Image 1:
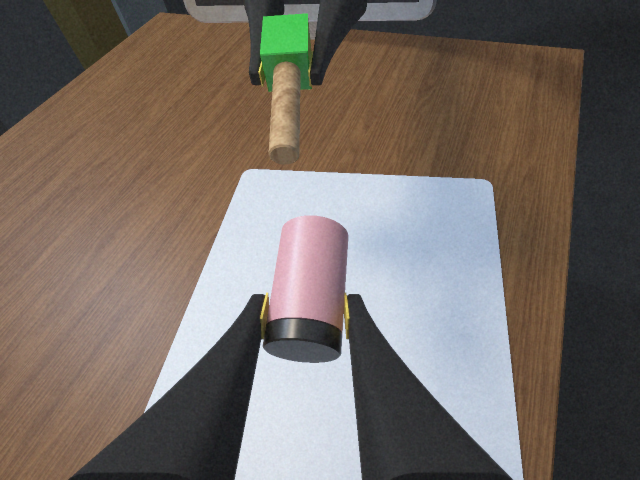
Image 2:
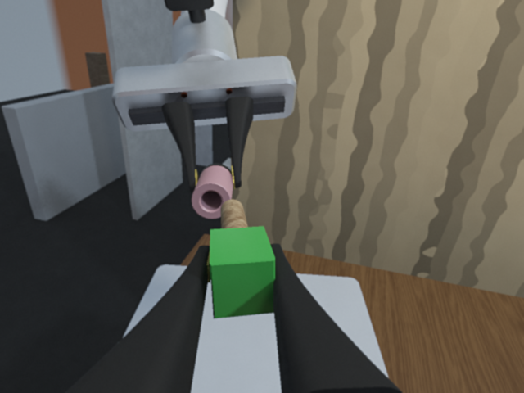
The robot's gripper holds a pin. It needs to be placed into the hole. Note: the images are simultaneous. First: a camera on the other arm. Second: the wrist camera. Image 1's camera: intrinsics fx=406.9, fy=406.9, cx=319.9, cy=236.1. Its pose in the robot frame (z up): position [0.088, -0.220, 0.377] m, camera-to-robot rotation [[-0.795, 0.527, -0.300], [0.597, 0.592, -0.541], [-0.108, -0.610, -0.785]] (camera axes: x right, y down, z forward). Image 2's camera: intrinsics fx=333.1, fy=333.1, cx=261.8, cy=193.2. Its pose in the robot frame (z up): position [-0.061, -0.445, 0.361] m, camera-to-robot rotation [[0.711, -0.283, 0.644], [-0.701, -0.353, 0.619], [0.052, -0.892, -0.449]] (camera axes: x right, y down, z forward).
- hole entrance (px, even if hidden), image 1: (315, 233)
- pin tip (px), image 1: (284, 156)
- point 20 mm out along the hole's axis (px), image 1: (320, 189)
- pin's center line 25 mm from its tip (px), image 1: (285, 108)
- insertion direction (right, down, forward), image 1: [-0.09, 0.85, -0.52]
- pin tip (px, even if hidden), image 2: (231, 209)
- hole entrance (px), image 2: (211, 201)
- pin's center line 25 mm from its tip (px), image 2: (234, 229)
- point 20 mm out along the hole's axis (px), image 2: (207, 215)
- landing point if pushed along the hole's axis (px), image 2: (234, 189)
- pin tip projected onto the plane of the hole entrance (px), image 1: (272, 220)
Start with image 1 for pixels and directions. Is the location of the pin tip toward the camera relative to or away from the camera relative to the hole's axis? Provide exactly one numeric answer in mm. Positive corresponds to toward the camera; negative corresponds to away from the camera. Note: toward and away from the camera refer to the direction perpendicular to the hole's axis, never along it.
4.5
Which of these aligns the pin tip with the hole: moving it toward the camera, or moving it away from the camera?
away
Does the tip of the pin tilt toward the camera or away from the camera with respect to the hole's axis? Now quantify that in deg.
2.3° away
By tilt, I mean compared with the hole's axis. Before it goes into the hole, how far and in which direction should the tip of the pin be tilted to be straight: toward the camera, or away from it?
2.3° toward the camera
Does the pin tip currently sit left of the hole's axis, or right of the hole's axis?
left
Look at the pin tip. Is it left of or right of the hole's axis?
left
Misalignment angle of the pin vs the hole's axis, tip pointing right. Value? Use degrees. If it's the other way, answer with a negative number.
6.2
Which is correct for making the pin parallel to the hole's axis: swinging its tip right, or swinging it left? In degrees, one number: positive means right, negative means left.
-6.2
